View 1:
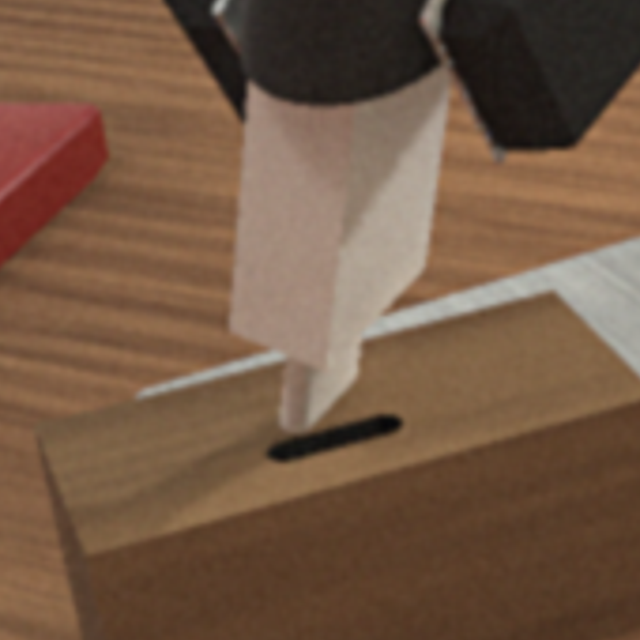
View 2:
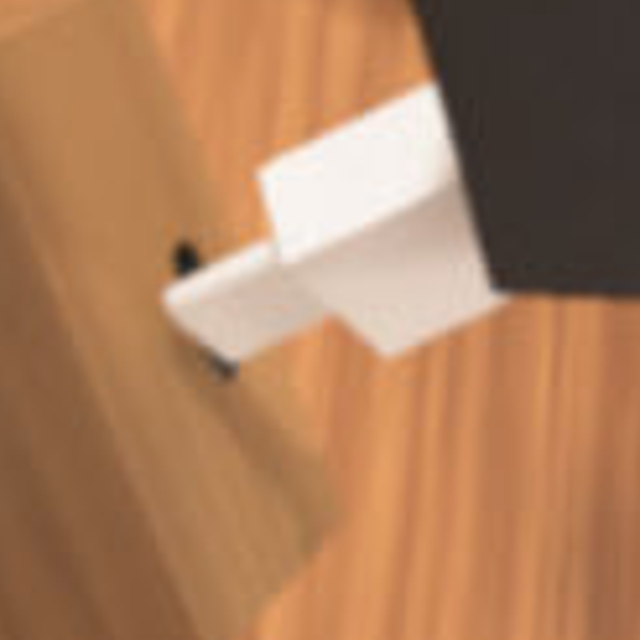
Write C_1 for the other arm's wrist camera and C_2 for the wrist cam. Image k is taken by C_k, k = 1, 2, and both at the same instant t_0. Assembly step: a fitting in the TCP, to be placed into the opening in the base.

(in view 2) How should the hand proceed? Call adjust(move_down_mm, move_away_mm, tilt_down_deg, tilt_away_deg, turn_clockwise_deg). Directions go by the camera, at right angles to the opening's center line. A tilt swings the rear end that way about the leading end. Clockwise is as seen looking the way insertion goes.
adjust(-1.1, 3.9, 13, -14, 44)
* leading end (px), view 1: [318, 399]
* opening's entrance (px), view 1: [335, 437]
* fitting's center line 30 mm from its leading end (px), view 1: [352, 93]
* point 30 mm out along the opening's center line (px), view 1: [279, 89]
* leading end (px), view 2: [199, 327]
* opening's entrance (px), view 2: [206, 310]
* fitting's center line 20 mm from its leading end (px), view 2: [438, 210]
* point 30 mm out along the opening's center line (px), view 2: [561, 229]
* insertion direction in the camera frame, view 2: [-0.87, 0.21, 0.44]
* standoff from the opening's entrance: 1.6 mm
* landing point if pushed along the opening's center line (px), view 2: [181, 332]
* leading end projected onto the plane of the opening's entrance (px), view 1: [321, 416]
